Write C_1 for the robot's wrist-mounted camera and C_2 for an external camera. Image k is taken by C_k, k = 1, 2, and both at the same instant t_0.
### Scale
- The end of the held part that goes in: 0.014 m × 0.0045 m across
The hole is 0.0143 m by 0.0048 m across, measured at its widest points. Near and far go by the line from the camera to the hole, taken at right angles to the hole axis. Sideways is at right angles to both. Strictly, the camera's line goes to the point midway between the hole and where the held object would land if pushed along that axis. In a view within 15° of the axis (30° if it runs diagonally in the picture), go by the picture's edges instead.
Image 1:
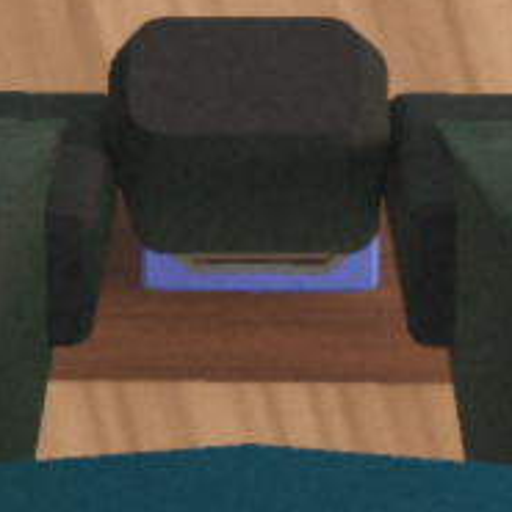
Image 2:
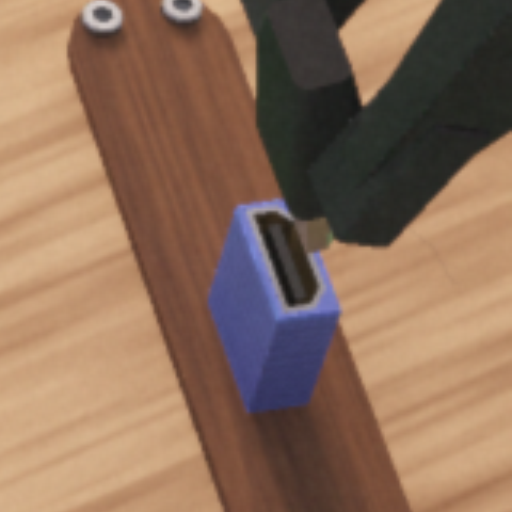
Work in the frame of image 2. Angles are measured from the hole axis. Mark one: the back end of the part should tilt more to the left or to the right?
right
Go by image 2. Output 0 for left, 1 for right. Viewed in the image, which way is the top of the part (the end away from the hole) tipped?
0
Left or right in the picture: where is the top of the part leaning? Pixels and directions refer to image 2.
Left
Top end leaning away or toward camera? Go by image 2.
toward
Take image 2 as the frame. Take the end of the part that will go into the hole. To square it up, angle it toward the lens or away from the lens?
Toward the lens
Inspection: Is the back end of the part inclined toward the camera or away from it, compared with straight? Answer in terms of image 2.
The back end is inclined 7° toward the camera.
